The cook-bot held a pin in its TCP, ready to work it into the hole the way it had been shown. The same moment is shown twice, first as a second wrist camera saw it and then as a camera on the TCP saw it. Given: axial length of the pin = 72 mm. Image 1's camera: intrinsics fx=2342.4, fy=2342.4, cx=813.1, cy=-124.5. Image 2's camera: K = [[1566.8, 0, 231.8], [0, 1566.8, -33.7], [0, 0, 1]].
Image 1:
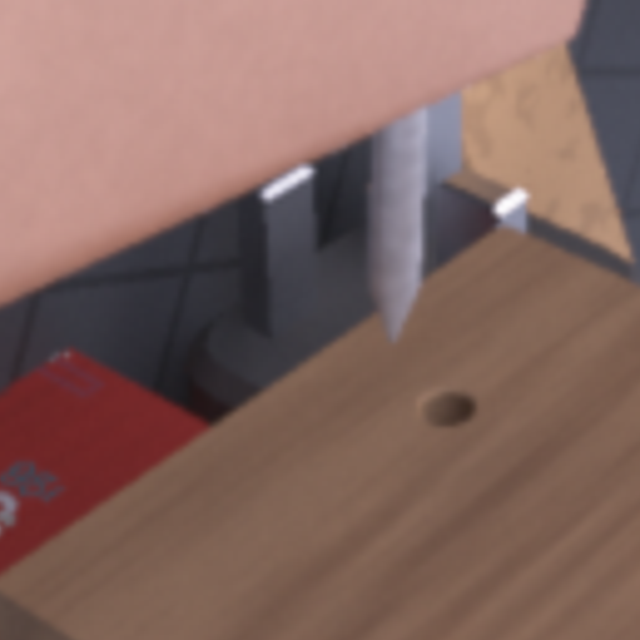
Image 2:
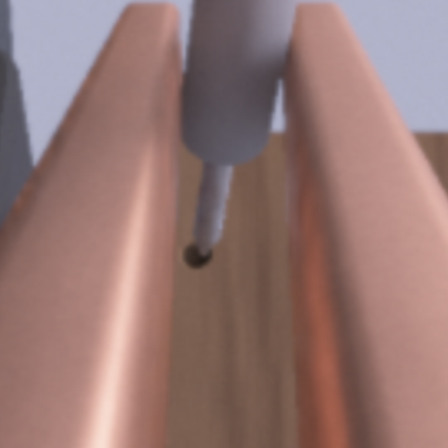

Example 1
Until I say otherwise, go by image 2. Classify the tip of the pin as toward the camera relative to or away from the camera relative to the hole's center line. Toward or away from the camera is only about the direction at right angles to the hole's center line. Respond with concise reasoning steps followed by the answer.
Image 2: tip at (203, 254), hole at (195, 254)
Image 1: tip at (392, 339), hole at (446, 406)
Let g be the gap along the axis, d the offset away from image 2's camera, and s the offset to the right in image 2
s ≈ 0.9 mm
In image 2 it looks 0.1 mm out along the axis: 0.54 g + 0.84 d = 0.1
In image 1 it looks 4.3 mm out along the axis: 0.78 g + 0.48 d - 0.4 s = 4.3
Solving: g = 9.8 mm, d = -6.2 mm
So: Toward
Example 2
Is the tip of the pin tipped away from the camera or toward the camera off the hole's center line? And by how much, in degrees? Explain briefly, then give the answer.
Tip at (203, 254)
30 mm back along its center line: (227, 102)
If it were straight, that would be at (199, 92)
The difference has a component of 9.4 px toward the camera
At about 7.81 px/mm, that's 9.4 / 7.81 = 1.2 mm
Its rear end leans asin(1.2 / 30) = 2° that way, so its tip points away from the camera
So: 2 degrees away
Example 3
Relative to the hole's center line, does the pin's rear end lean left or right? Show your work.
Tip at (203, 254)
30 mm back along its center line: (227, 102)
If it were straight, that would be at (199, 92)
The difference has a component of 28.3 px right
At about 9.88 px/mm, that's 28.3 / 9.88 = 2.9 mm
Its rear end leans asin(2.9 / 30) = 6° that way, so its tip points left
So: Right
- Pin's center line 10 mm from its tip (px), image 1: (396, 216)
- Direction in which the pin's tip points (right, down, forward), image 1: [-0.12, 0.85, 0.51]
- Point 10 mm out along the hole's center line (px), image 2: (194, 208)
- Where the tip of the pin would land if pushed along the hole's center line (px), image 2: (204, 299)
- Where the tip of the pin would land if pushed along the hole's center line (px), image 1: (395, 462)
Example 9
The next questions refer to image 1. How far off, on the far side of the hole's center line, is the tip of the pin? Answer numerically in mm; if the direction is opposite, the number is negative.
-5.3
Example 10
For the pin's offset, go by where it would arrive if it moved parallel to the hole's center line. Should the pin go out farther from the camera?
Yes
